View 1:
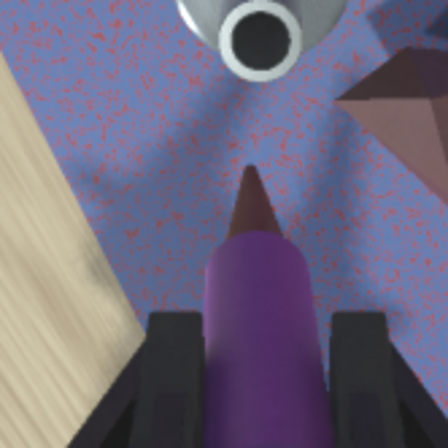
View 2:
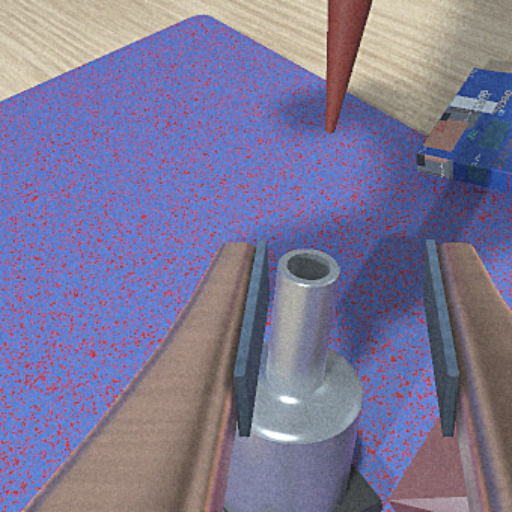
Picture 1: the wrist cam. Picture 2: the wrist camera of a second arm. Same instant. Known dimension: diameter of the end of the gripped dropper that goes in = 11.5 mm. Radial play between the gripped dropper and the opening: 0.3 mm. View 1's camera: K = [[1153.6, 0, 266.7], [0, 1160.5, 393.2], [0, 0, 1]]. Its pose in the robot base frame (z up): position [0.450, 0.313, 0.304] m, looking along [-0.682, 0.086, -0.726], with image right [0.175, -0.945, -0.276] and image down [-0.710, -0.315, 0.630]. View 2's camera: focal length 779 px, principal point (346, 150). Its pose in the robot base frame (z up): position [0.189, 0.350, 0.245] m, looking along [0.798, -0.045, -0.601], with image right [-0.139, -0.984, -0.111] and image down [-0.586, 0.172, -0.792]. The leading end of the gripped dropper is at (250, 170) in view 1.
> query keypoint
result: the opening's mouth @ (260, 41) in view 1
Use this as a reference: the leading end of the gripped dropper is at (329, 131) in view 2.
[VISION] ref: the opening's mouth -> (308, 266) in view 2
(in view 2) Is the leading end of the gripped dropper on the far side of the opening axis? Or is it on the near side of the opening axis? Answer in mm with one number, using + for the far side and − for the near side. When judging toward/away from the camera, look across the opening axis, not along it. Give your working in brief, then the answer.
View 2: tip at (329, 131), opening at (308, 266)
View 1: tip at (250, 170), opening at (260, 41)
Let g be the gap along the axis, d the offset away from view 2's camera, and s the offset to the right in view 2
s ≈ 0.9 mm
In view 2 it looks 32.4 mm out along the axis: 0.81 g + 0.59 d = 32.4
In view 1 it looks 21.0 mm out along the axis: 0.33 g - 0.88 d + 0.33 s = 21.0
Solving: g = 44.9 mm, d = -6.7 mm
Answer: -6.7
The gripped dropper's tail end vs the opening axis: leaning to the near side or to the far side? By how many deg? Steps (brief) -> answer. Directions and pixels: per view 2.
Tip at (329, 131)
30 mm back along its center line: (348, 9)
If it were straight, that would be at (345, 10)
The difference has a component of 2.3 px to the far side
At about 1.36 px/mm, that's 2.3 / 1.36 = 1.7 mm
Its tail end leans asin(1.7 / 30) = 3° that way, so its tip points to the near side
Answer: 3° to the far side
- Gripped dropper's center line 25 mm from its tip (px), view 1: (254, 234)
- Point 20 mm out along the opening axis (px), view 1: (260, 79)
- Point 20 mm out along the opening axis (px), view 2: (316, 204)
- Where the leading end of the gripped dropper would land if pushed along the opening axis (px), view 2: (310, 281)
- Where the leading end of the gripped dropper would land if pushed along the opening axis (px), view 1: (252, 72)
